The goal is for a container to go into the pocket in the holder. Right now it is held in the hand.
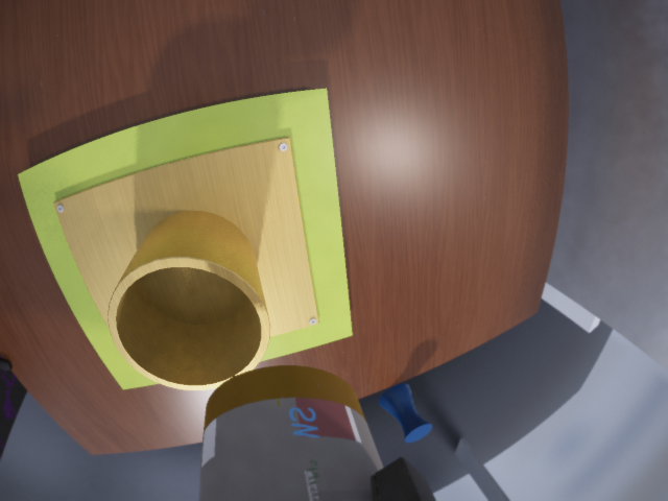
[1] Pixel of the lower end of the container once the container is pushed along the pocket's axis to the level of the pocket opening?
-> (267,350)
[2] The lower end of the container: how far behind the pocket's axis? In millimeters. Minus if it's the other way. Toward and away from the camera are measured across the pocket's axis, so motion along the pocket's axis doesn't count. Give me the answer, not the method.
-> 11.9
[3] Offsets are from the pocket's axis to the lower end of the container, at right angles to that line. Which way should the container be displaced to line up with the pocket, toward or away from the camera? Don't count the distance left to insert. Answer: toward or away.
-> toward
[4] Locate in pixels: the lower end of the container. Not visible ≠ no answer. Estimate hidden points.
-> (282,414)
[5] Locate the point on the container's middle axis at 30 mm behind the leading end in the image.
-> (291,477)
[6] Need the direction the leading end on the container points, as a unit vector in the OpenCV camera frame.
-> [-0.21, -0.40, 0.89]
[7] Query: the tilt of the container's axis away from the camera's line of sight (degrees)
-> 53.7 degrees
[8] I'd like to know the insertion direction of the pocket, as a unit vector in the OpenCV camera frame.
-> [-0.31, -0.40, 0.86]
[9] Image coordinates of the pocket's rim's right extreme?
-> (261,333)
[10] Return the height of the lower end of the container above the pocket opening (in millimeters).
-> 40.9 mm
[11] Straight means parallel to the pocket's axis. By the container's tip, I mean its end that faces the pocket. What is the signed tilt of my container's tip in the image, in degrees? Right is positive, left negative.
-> 6.3°
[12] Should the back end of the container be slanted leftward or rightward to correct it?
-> It should be slanted rightward.
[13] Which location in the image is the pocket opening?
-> (187,335)
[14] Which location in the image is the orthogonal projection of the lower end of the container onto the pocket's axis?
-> (182,402)
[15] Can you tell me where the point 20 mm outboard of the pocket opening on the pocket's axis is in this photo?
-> (185,364)
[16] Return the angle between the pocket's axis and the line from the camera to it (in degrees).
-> 39.6 degrees
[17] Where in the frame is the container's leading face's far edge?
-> (280,448)
